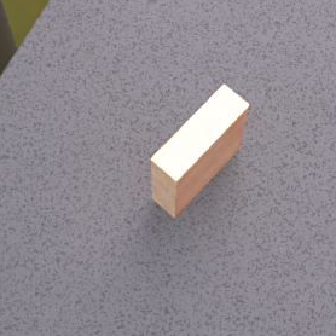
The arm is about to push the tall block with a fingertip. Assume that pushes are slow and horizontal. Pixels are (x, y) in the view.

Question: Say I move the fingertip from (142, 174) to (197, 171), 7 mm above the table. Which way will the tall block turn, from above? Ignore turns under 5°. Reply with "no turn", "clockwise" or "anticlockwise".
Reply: anticlockwise
